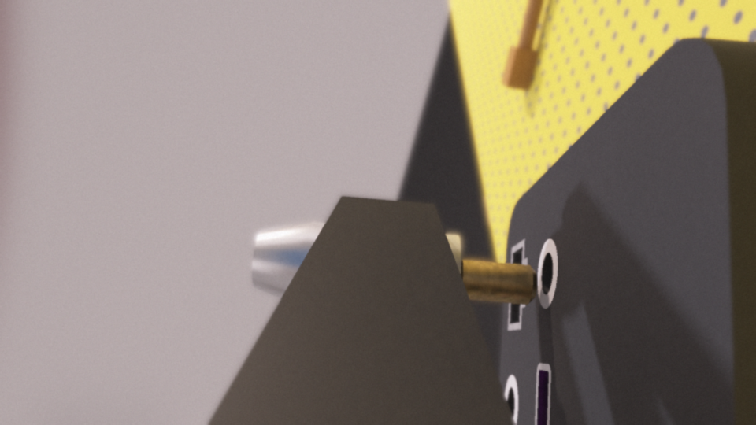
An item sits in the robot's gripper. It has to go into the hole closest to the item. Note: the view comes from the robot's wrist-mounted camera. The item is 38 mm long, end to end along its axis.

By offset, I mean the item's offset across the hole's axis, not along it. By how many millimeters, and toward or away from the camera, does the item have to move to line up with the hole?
2.0 mm toward the camera.
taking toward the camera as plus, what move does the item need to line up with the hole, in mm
+2.0 mm
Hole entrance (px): (547, 273)
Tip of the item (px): (533, 285)
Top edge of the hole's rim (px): (548, 252)
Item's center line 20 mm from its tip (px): (389, 272)
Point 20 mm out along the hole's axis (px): (399, 260)
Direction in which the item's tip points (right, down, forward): [1.00, 0.09, -0.01]
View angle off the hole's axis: 75°
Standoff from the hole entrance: 1.2 mm
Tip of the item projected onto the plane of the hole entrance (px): (542, 286)
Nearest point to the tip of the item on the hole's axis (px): (538, 272)
